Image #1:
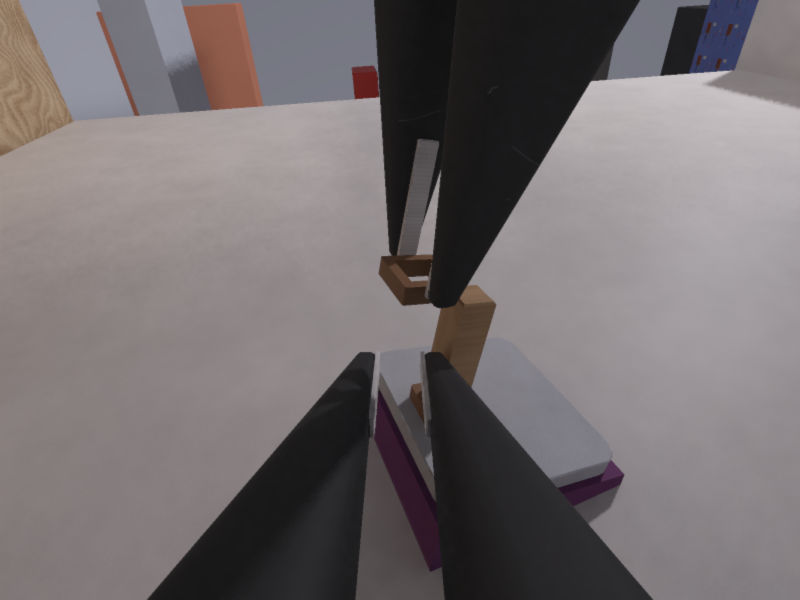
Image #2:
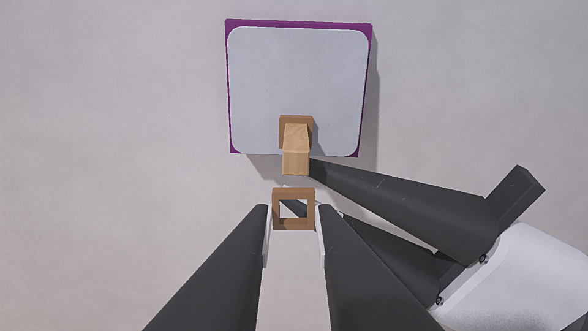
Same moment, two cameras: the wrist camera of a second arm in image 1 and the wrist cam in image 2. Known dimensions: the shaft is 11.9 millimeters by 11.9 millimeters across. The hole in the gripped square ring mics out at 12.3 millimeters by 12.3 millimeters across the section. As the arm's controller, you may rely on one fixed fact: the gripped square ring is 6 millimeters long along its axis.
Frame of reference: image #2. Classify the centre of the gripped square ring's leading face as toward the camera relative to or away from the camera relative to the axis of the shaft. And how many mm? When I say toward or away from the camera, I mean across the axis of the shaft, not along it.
Away, 18.9 mm
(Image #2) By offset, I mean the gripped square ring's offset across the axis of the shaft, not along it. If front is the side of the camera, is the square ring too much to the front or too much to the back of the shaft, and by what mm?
Too much to the back, 18.9 mm.
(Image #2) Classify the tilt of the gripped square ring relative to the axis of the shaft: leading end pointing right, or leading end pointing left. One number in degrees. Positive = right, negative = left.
0
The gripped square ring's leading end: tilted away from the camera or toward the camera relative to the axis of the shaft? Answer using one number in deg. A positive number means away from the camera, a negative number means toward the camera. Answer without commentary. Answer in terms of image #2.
+1
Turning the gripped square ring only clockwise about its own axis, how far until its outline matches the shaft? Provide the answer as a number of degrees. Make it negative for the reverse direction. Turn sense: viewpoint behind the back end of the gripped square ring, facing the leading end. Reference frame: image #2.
+2
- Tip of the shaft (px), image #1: (471, 293)
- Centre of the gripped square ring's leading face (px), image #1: (418, 287)
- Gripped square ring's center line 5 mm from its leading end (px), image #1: (421, 272)
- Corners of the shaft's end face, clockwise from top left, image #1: (449, 286), (477, 284), (494, 301), (464, 304)
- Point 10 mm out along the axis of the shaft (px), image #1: (478, 265)
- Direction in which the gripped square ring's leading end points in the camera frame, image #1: [-0.17, 0.85, 0.50]
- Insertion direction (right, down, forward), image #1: [-0.14, 0.85, 0.50]
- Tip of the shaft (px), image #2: (295, 163)
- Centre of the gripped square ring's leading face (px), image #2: (293, 205)
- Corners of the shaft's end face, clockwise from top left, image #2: (283, 152), (308, 152), (306, 174), (283, 174)
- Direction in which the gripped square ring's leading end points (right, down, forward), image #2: [0.00, -0.36, 0.93]
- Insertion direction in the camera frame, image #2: [0.01, -0.38, 0.92]
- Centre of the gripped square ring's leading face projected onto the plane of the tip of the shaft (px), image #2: (293, 201)
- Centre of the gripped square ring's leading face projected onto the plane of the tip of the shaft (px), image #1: (416, 297)
